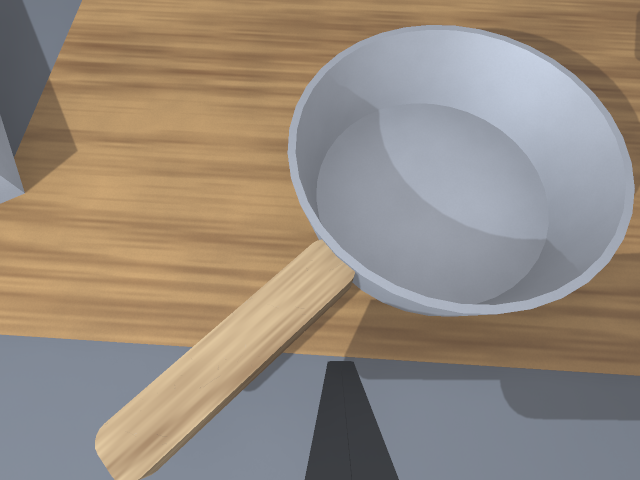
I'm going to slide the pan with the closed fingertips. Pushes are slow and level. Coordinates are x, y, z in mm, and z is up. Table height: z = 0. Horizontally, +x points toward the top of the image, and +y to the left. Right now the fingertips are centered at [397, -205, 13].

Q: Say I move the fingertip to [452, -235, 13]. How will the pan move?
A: It slides along with almost no turn.

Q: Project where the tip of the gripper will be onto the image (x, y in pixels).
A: [399, 247]

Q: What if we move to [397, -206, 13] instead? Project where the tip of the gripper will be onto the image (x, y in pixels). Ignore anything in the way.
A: [342, 364]

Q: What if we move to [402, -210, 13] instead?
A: [352, 354]

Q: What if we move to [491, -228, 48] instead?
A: [393, 136]

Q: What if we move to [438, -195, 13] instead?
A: [316, 275]

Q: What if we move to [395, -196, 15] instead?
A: [319, 370]
